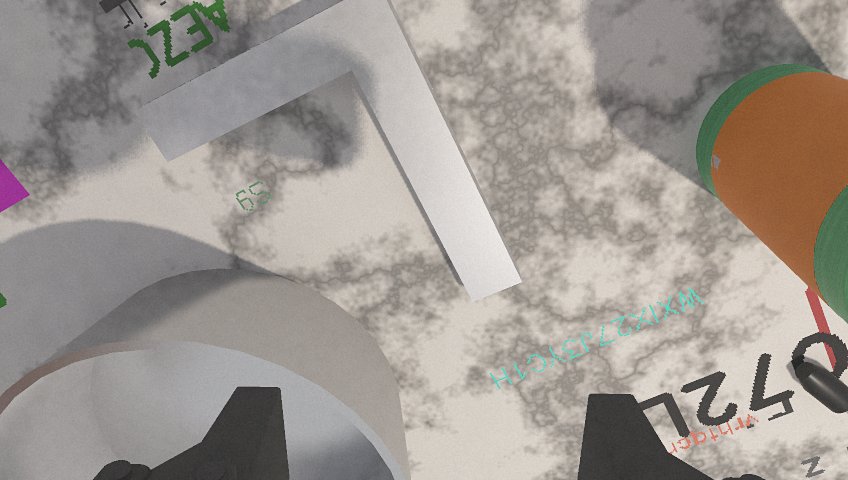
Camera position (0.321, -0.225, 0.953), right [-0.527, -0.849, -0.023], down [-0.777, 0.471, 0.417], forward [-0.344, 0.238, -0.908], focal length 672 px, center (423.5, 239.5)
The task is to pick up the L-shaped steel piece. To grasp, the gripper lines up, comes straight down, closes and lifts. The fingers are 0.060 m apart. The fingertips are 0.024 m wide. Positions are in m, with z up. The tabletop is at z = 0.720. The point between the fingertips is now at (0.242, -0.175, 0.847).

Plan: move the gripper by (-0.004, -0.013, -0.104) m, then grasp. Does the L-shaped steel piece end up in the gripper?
No.

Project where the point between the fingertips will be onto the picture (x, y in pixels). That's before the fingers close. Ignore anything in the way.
(473, 221)

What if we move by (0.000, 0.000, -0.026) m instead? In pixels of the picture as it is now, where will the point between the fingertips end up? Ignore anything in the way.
(434, 364)

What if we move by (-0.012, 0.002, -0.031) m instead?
(452, 389)
